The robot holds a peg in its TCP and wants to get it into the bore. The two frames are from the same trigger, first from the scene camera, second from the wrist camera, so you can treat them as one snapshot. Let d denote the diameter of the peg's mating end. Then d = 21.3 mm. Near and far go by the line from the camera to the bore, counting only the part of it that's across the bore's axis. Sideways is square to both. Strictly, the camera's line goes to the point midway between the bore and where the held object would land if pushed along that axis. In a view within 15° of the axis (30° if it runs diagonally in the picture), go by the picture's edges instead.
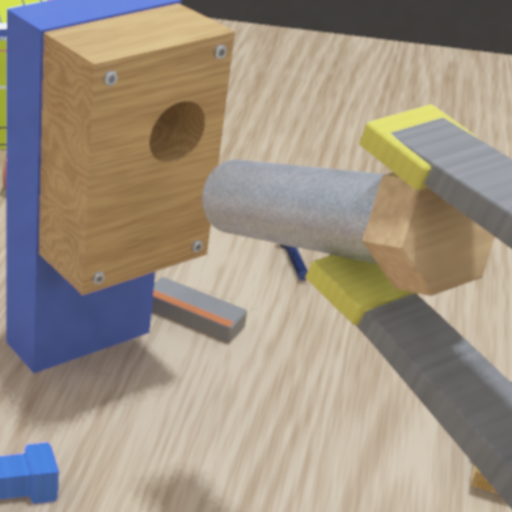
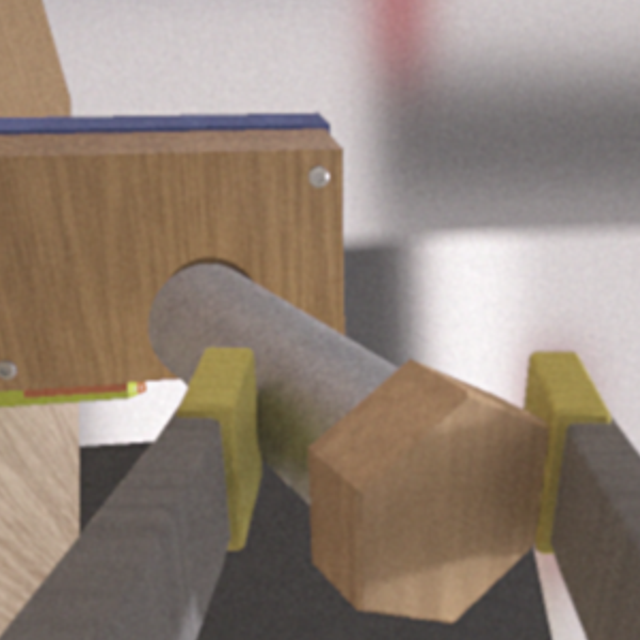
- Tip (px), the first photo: [233, 196]
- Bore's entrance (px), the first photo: [177, 132]
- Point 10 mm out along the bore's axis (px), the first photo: [197, 145]
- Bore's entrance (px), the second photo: [211, 303]
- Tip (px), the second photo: [205, 322]
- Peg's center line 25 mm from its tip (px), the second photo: [265, 368]
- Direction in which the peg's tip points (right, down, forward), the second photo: [-0.52, -0.40, 0.75]
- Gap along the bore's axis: 39.4 mm
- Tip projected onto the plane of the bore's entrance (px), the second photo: [205, 260]
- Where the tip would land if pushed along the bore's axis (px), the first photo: [151, 140]
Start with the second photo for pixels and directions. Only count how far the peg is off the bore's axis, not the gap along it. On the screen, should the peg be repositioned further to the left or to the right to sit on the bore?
It should be repositioned further to the right.
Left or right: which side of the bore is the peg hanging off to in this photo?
left
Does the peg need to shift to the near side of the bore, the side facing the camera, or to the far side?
far
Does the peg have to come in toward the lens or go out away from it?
out
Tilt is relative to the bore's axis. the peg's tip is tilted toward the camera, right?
no
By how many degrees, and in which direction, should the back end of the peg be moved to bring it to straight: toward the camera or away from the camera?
3°, away from the camera
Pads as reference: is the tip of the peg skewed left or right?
Left
